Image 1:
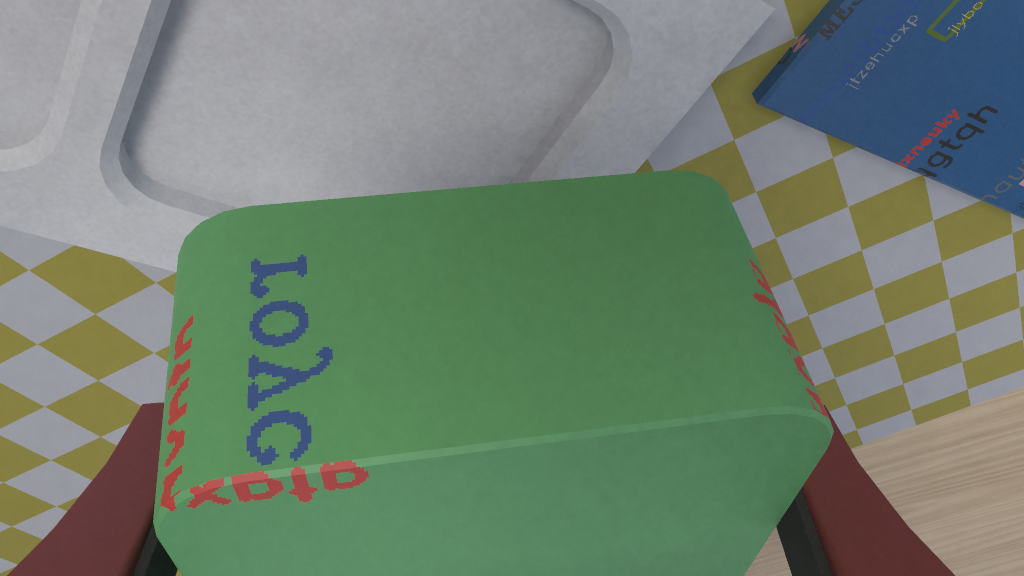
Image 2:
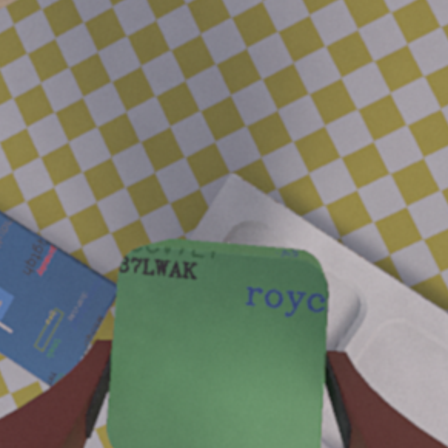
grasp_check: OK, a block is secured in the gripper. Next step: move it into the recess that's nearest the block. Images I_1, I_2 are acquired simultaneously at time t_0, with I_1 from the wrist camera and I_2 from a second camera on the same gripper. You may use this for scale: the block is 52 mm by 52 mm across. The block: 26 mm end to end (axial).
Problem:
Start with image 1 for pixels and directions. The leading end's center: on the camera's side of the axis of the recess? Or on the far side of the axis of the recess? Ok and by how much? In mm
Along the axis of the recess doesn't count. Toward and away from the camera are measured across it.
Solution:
far side, 5 mm
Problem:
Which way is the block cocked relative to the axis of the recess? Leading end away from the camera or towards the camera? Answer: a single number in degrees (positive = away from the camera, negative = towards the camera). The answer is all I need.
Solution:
-3
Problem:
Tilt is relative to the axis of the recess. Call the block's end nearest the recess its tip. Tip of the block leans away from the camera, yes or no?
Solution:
No
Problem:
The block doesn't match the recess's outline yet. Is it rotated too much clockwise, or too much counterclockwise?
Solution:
It's rotated too much counterclockwise.
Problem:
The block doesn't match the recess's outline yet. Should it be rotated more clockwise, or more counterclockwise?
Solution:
It should be rotated more clockwise.
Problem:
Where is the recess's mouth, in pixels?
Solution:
(364, 121)
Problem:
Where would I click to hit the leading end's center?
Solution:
(465, 353)
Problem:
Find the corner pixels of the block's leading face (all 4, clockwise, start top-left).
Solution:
(158, 210), (747, 160), (652, 441), (265, 491)
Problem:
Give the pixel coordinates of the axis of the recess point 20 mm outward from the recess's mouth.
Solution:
(368, 226)
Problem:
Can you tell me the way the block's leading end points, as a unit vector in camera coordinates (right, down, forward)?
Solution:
[-0.17, -0.77, 0.62]
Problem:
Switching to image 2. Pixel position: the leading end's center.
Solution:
(229, 333)
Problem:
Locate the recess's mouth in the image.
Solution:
(266, 319)
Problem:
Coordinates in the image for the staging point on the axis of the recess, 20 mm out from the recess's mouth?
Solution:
(264, 337)
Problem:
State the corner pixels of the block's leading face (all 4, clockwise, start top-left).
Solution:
(150, 236), (325, 250), (314, 437), (137, 413)
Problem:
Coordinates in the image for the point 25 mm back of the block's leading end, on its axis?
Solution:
(215, 360)
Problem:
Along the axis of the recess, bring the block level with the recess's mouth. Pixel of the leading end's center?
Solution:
(240, 302)
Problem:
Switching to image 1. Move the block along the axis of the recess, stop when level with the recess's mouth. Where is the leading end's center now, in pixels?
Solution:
(439, 148)
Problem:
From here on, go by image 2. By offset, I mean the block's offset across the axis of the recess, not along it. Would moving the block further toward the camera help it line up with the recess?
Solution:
No
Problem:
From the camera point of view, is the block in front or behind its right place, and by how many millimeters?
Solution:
In front, 4 mm
